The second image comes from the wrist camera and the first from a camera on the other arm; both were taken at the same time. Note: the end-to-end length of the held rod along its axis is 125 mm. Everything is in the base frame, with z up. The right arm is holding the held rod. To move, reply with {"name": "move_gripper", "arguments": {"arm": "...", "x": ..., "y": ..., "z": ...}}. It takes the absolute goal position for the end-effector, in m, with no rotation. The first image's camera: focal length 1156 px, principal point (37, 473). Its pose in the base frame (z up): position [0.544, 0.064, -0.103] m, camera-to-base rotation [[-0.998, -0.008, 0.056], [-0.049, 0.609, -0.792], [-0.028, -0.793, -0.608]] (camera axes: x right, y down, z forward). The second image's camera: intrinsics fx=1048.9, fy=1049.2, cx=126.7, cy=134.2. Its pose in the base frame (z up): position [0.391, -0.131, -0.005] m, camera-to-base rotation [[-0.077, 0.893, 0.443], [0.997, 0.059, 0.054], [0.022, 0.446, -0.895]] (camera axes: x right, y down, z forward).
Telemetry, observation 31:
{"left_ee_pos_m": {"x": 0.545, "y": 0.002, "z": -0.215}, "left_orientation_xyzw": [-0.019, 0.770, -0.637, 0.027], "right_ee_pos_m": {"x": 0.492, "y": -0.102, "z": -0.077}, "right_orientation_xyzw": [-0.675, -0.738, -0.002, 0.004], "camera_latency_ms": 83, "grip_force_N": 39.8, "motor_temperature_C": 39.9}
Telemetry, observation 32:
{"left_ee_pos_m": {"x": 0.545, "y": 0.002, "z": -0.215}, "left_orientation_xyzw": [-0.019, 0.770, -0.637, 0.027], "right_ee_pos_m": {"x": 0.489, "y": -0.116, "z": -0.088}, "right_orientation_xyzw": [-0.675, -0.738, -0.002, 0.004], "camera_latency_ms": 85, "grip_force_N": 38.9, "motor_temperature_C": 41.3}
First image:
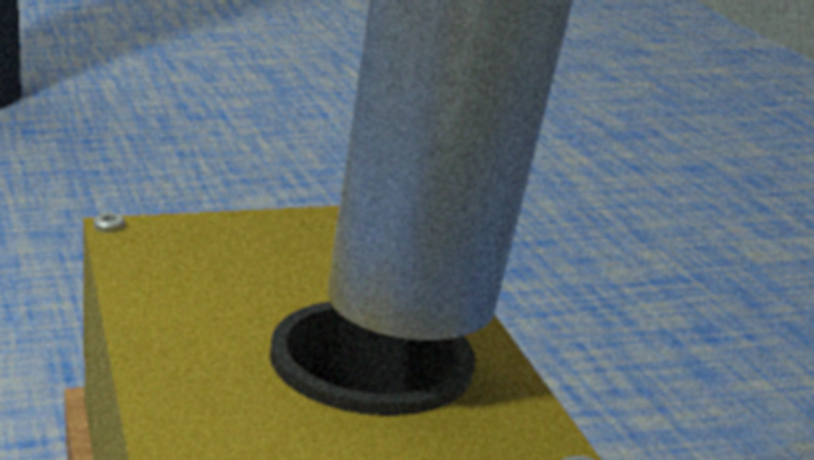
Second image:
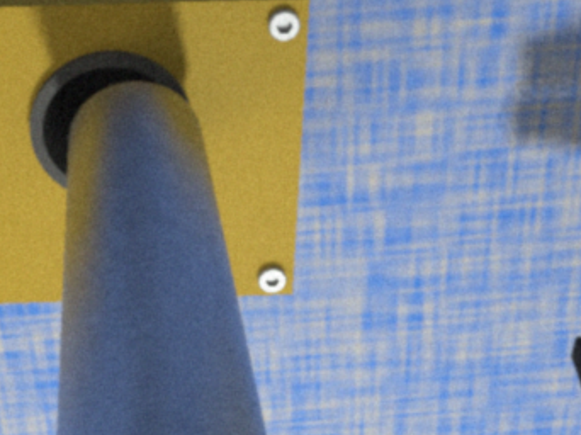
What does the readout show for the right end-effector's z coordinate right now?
-0.088 m
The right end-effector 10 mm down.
{"name": "move_gripper", "arguments": {"arm": "right", "x": 0.489, "y": -0.116, "z": -0.098}}
